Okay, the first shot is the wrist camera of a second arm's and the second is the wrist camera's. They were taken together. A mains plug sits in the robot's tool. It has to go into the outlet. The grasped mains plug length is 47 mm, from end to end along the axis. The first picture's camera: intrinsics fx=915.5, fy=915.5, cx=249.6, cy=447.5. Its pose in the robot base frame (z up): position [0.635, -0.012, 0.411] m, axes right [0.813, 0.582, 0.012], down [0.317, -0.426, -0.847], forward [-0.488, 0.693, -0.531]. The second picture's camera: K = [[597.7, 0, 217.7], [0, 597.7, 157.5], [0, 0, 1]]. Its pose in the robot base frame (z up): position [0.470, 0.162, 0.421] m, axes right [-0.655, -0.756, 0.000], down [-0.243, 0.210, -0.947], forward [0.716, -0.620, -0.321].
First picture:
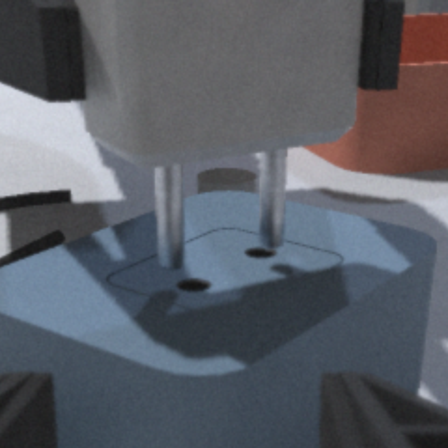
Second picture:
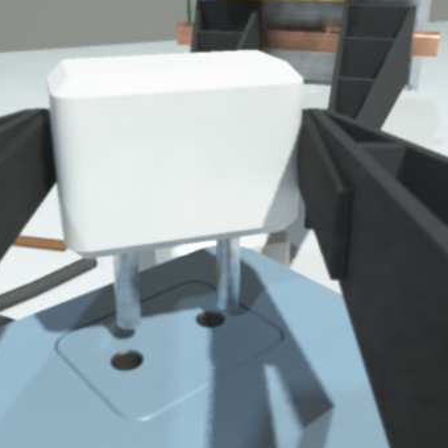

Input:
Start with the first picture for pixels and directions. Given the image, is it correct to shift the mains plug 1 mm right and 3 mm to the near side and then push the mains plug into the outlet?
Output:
No. That move goes the wrong way. Roll the mains plug 23° counterclockwise, as seen from its top. Shift the mains plug 1 mm right and 3 mm to the far side. Then push it straight in.
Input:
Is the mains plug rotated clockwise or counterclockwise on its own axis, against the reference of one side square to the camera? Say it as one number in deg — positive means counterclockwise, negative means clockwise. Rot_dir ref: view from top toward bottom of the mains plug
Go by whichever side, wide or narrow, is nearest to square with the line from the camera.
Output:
30
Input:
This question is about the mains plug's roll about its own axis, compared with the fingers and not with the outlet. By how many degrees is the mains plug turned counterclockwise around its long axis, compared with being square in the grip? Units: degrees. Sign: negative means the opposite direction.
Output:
18
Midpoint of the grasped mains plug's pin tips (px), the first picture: [223, 255]
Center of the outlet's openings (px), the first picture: [228, 268]
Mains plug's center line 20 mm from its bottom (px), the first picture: [222, 131]
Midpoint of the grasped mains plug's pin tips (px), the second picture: [179, 315]
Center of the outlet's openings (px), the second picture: [170, 338]
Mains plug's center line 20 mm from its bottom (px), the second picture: [177, 217]
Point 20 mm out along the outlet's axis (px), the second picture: [167, 240]
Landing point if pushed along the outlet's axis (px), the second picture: [179, 330]
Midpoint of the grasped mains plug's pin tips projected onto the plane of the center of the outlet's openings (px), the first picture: [223, 274]
